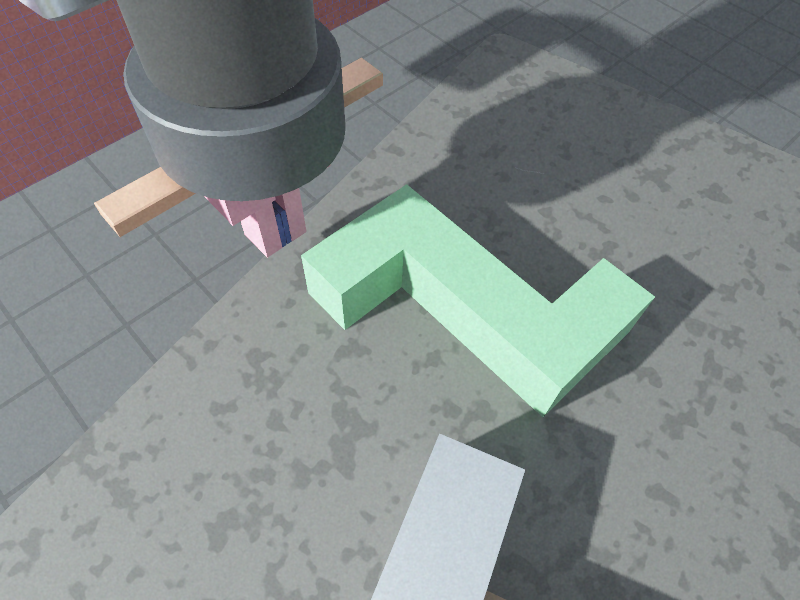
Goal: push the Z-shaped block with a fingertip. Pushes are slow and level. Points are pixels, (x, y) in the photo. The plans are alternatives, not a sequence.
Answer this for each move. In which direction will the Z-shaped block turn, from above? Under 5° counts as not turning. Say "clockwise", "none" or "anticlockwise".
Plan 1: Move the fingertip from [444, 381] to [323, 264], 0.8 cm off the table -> clockwise
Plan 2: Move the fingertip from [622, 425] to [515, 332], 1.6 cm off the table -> none
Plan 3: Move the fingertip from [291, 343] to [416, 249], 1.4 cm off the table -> clockwise
